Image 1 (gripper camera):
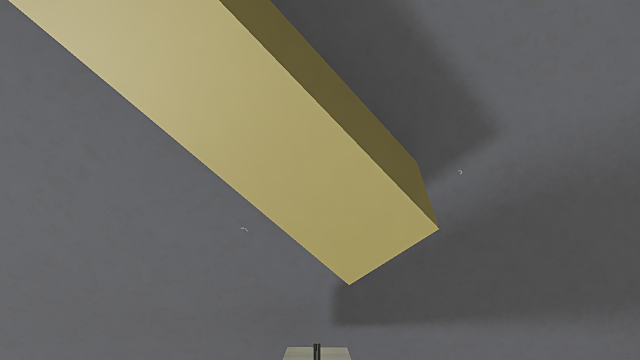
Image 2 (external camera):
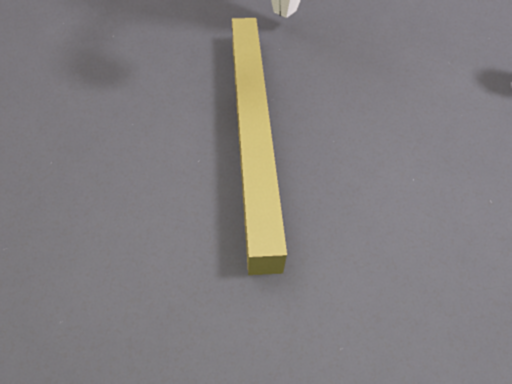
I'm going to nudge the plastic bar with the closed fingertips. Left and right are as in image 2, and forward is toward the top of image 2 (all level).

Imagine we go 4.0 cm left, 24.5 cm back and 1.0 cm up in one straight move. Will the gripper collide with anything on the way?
Yes.
